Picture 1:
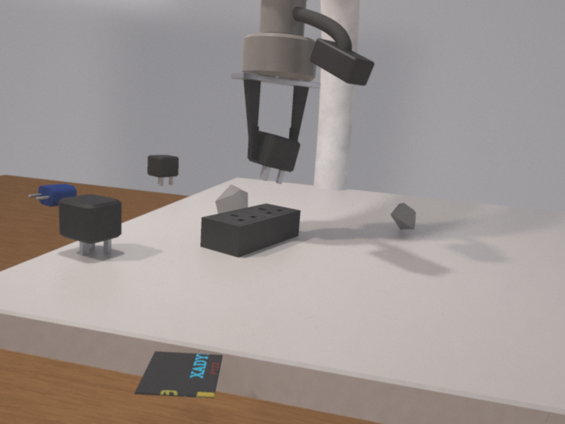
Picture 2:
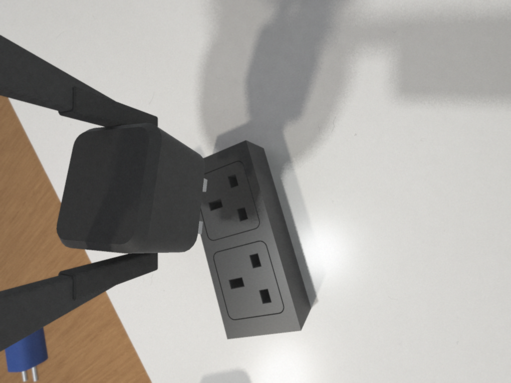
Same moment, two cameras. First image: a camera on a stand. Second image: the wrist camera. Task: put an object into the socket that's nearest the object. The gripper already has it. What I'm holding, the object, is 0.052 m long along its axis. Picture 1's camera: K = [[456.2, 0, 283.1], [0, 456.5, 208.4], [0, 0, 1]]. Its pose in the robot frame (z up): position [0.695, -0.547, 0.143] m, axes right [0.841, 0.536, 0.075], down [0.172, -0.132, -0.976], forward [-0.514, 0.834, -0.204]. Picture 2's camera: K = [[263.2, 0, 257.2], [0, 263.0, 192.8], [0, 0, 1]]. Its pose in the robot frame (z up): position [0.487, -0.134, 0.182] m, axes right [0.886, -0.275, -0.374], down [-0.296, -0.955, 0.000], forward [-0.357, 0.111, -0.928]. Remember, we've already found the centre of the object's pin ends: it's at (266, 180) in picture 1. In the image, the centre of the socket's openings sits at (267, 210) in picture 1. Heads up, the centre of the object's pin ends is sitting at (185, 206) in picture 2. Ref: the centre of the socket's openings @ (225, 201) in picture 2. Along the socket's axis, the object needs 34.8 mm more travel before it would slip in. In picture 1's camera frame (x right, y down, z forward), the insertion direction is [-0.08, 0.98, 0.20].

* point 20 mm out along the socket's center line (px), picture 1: (268, 193)
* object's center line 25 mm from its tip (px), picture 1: (272, 159)
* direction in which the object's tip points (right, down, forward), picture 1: [-0.26, 0.96, 0.12]
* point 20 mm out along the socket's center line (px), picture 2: (208, 202)
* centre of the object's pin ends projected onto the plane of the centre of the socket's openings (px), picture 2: (219, 203)
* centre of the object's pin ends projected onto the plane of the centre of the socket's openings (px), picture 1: (264, 209)
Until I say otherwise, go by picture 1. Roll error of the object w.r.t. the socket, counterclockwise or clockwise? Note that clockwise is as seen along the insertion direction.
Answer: clockwise
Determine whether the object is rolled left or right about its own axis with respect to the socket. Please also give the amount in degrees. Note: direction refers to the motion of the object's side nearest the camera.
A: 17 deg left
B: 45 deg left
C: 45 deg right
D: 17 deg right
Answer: A
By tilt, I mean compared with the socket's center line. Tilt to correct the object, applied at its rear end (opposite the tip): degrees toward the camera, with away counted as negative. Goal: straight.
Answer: 4°
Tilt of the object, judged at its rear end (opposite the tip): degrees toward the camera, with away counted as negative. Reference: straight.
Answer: -4°
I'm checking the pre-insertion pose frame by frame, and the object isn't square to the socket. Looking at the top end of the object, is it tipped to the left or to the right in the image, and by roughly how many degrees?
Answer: To the right, about 11°
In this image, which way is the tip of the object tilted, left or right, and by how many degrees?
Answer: Left, 11 degrees
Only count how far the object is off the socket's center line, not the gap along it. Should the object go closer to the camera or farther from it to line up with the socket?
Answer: Closer
